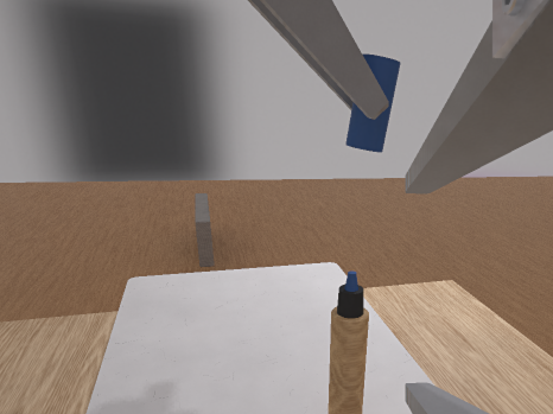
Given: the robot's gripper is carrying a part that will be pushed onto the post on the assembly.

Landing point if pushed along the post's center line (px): (357, 269)
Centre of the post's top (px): (352, 272)
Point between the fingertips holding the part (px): (372, 111)
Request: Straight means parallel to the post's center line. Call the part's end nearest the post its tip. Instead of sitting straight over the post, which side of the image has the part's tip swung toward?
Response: Left
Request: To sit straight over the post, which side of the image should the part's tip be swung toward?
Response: Right
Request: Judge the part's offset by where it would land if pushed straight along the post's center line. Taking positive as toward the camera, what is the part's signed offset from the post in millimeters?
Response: -4.6 mm
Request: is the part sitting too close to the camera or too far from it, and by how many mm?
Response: too far from the camera, 4.6 mm
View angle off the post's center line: 68°
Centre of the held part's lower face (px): (364, 148)
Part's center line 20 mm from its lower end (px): (372, 103)
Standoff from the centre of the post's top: 61.3 mm
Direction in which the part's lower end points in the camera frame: [-0.19, 0.91, 0.37]
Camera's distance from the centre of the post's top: 22.6 cm
